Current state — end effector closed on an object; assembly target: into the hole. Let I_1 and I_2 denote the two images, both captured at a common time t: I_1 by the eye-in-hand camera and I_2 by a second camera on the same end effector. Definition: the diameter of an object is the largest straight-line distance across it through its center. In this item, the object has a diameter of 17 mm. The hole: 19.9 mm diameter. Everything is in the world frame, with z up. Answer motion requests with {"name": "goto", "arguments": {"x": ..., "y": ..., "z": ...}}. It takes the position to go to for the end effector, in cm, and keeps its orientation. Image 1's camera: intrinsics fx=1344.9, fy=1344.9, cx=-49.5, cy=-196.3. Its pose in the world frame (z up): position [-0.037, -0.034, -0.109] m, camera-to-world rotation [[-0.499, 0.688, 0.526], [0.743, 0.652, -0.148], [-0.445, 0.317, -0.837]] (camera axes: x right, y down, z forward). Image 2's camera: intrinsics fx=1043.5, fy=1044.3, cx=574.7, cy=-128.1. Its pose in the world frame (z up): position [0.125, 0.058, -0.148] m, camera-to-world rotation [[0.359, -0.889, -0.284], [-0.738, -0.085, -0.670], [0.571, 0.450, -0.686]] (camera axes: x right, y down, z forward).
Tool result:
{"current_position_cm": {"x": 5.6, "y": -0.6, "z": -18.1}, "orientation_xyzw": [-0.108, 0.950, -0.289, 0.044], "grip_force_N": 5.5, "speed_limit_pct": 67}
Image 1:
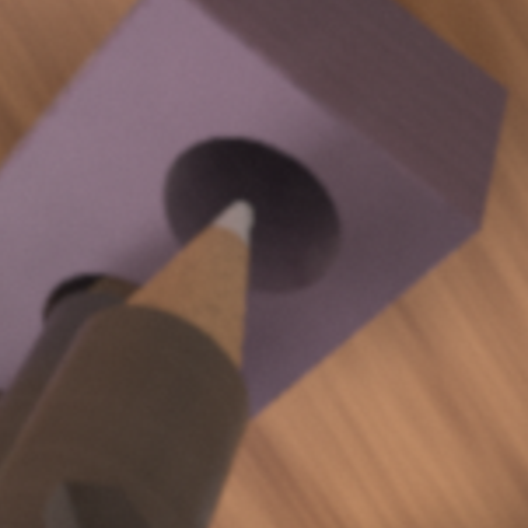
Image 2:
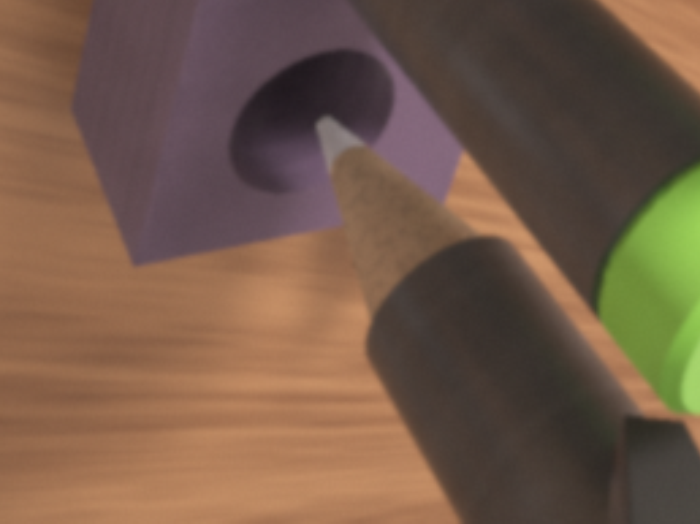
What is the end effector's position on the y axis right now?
-0.6 cm
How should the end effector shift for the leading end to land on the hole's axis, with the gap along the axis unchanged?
{"name": "goto", "arguments": {"x": 5.6, "y": -0.5, "z": -18.1}}
